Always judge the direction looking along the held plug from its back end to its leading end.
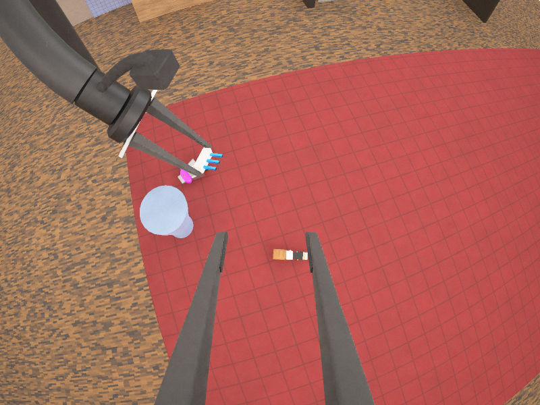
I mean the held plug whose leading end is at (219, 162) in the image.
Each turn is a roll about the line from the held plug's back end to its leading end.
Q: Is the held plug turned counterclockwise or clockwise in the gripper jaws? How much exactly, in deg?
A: 11° counterclockwise

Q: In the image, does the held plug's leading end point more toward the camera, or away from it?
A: Toward

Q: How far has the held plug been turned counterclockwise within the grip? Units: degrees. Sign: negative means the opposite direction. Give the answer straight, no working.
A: 11
